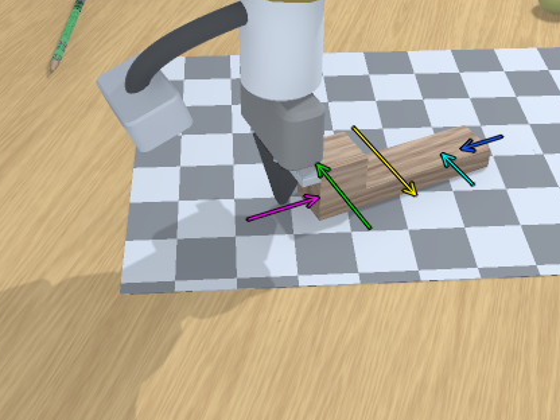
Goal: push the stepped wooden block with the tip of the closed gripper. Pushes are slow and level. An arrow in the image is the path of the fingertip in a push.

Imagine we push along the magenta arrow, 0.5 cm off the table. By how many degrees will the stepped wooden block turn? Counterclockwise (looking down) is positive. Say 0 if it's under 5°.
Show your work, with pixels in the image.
The push goes from [248, 219] to [317, 198].
In the image, it goes mostly right.
The center of mass is at [377, 169]. Projected to the push's height, it's at [376, 179].
The push's line passes through the center of mass.
Pushing right, through the center of mass, slides it with almost no turn.
Answer: 0
